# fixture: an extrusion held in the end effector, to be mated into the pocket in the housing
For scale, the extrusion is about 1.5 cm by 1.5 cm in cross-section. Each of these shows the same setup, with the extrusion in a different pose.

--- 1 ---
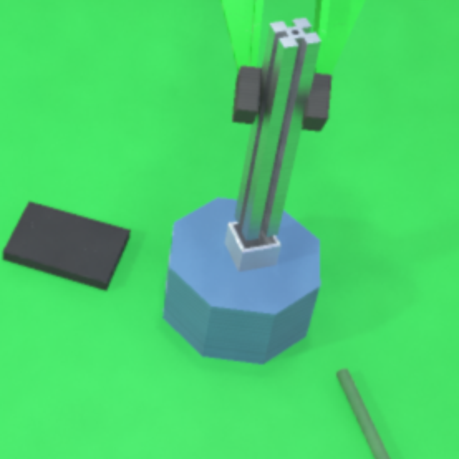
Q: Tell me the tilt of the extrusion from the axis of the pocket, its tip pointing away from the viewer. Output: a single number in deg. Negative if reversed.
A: 0.1
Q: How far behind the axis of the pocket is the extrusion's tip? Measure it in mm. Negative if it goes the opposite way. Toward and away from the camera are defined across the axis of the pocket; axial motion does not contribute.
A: 0.1
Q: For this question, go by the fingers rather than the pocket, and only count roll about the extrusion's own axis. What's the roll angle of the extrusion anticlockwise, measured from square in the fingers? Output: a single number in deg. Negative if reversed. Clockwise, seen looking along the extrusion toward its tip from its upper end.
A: 22.7
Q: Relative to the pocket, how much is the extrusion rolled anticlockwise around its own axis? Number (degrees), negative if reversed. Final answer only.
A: 0.0

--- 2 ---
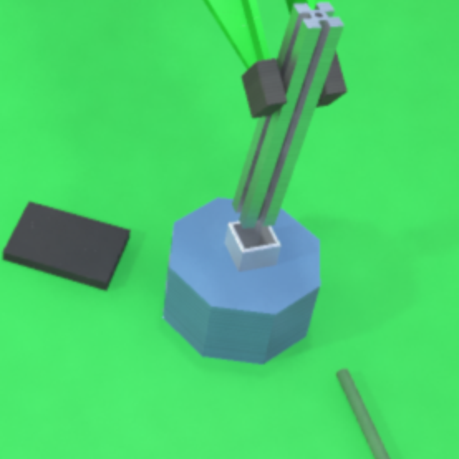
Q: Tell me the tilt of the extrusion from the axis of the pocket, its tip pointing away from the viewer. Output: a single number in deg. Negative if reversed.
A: -2.8
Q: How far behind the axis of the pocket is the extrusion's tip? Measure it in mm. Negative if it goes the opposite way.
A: 0.3
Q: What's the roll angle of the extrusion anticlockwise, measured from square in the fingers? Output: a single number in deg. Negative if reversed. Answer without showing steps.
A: -1.9
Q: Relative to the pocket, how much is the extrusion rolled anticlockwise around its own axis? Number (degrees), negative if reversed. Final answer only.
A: -1.4

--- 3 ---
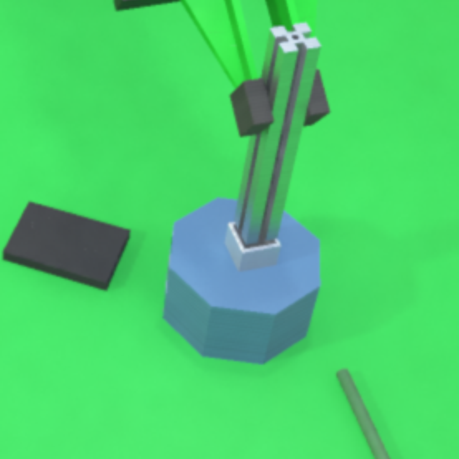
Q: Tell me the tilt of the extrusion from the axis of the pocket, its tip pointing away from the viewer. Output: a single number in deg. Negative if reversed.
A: 0.0
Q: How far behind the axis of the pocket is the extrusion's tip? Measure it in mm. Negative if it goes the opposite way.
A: 0.0
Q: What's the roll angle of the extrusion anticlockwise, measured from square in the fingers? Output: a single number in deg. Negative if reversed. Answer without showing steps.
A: 0.0
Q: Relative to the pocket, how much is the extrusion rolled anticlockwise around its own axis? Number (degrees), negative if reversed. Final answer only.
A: 0.0

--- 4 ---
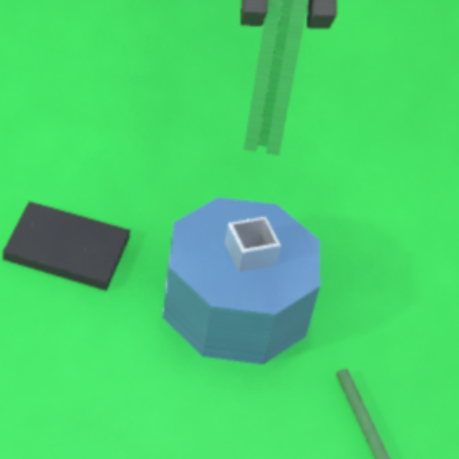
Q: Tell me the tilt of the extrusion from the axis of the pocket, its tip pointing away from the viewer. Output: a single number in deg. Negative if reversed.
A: 0.6
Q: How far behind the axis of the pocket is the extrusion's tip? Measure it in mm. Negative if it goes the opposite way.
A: 6.0
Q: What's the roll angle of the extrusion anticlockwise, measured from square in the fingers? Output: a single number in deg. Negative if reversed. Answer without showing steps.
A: -8.0
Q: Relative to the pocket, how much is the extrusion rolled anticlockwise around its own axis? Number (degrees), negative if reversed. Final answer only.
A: -28.8

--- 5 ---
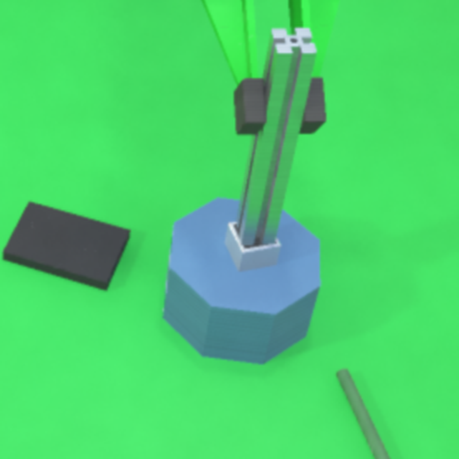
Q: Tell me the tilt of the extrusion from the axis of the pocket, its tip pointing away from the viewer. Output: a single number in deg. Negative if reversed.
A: -0.1
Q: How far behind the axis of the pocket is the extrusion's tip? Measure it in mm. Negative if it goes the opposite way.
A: 0.1
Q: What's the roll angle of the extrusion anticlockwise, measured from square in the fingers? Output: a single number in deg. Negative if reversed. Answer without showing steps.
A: 0.0
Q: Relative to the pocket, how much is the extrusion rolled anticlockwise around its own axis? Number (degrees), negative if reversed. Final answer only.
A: -11.9

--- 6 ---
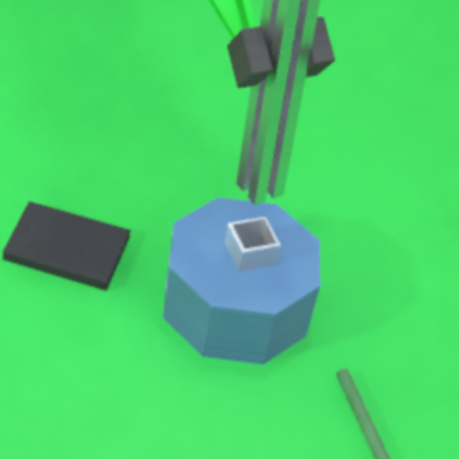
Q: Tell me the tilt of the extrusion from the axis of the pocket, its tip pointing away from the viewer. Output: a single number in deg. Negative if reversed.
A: -1.0
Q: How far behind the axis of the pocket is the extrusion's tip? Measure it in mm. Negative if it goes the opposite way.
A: 3.0
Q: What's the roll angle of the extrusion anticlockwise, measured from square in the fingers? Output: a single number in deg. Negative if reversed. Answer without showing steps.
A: 11.3
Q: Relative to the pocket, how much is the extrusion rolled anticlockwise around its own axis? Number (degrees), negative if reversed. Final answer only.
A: 11.3

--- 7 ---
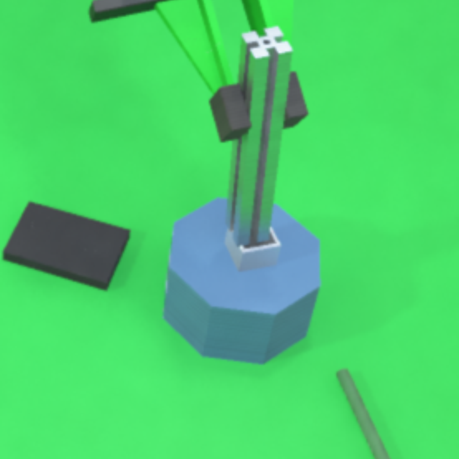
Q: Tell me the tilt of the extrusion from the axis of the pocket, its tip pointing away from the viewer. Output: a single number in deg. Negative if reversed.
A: 1.7
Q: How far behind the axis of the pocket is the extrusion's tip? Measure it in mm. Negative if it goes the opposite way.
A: -1.6
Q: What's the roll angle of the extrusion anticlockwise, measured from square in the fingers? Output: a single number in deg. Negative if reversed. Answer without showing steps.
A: 0.0
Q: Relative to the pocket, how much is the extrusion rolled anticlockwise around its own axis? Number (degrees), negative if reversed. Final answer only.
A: 0.0

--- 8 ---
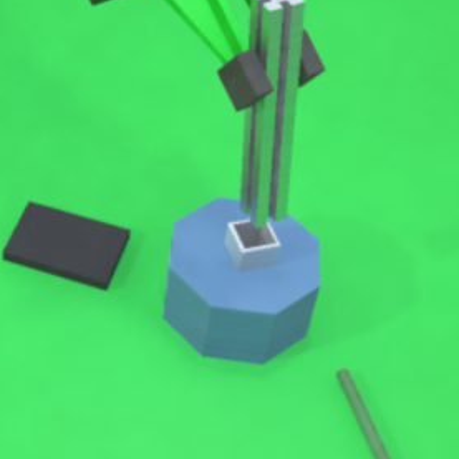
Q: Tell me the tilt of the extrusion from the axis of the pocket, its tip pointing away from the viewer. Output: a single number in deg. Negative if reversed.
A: -4.6
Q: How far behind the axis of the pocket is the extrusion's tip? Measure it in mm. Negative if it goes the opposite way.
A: -1.9
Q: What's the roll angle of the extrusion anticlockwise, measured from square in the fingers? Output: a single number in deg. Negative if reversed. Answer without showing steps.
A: -8.5
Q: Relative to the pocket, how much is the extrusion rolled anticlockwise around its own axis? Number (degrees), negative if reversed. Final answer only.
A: 6.8
